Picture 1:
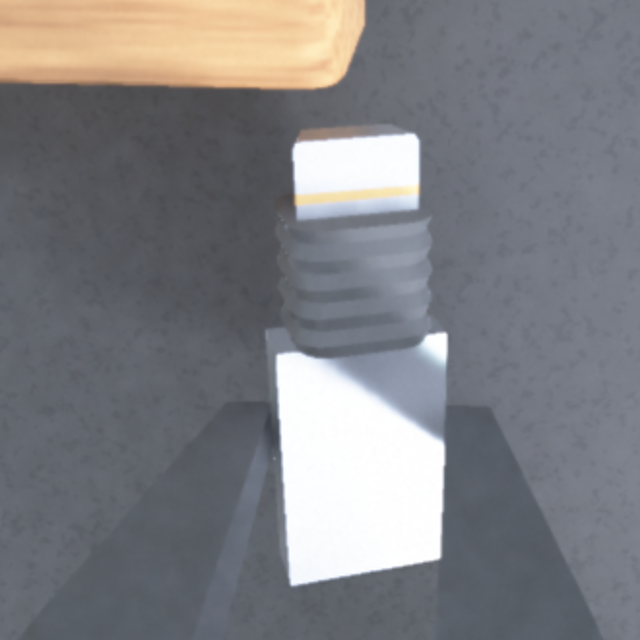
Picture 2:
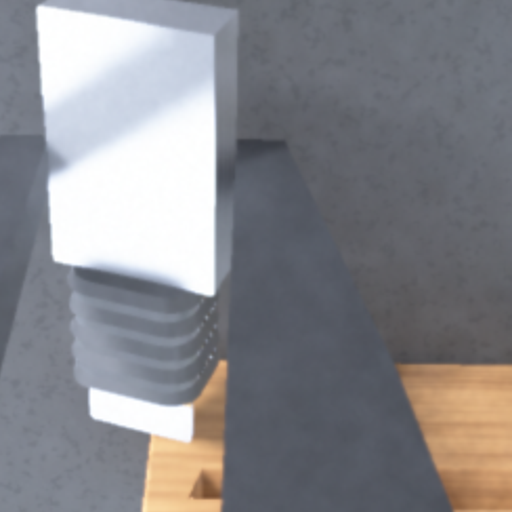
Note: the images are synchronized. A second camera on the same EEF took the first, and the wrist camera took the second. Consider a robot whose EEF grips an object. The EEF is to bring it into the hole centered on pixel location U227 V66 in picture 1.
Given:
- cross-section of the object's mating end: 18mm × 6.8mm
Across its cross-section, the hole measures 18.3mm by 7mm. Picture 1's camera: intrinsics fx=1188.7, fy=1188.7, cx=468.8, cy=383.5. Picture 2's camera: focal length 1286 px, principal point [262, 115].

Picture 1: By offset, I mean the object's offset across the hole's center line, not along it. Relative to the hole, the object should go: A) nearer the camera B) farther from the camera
A

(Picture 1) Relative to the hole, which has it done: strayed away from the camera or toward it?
away

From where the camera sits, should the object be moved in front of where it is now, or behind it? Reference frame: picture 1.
in front

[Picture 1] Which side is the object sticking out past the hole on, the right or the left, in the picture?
right

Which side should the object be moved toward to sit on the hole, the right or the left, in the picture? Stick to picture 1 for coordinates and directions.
left
